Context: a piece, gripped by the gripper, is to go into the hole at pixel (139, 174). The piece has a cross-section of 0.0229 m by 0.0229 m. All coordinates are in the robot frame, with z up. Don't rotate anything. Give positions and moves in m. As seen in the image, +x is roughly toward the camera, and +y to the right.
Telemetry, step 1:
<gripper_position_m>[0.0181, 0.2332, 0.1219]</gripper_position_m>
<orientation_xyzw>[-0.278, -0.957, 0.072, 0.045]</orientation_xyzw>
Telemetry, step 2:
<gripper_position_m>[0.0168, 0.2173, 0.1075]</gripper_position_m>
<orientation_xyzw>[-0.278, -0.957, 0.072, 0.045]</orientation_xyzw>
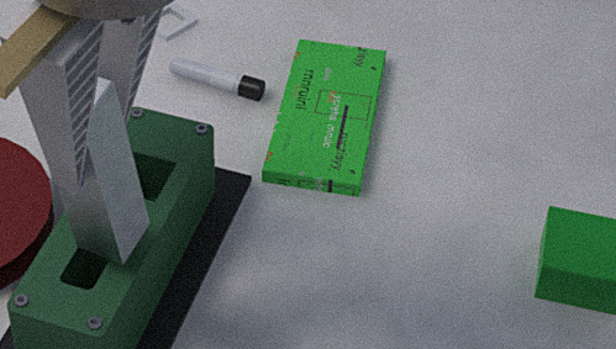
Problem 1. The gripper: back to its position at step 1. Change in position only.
[0.0013, 0.0159, 0.0144]
